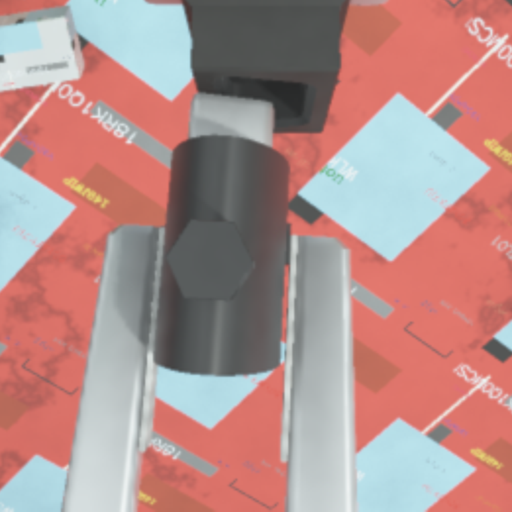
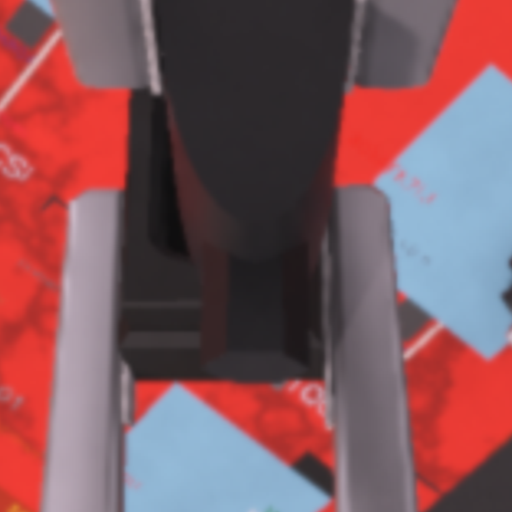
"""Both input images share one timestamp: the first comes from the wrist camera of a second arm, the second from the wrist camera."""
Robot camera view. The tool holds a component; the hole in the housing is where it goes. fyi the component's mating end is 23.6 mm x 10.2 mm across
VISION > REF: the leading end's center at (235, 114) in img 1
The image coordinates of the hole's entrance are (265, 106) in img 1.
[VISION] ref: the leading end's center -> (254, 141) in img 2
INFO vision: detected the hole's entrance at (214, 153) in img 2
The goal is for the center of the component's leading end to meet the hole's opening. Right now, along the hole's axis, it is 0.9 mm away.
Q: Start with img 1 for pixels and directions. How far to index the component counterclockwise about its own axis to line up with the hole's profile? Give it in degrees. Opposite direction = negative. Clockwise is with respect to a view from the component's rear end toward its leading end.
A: 0
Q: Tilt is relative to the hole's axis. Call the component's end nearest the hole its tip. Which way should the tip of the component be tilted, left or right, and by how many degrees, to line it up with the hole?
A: Left, 3 degrees
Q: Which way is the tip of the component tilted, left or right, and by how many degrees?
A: Right, 3 degrees
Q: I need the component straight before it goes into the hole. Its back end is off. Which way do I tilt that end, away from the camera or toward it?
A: Toward the camera.
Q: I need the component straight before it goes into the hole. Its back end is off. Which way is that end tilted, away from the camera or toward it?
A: Away from the camera.
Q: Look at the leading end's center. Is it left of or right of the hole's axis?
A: left
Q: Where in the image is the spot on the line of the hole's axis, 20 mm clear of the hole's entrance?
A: (265, 260)
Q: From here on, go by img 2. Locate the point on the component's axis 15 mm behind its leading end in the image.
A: (255, 63)
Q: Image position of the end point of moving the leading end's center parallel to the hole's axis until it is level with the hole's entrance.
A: (255, 145)
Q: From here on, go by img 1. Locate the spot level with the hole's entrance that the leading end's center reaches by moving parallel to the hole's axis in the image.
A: (235, 108)
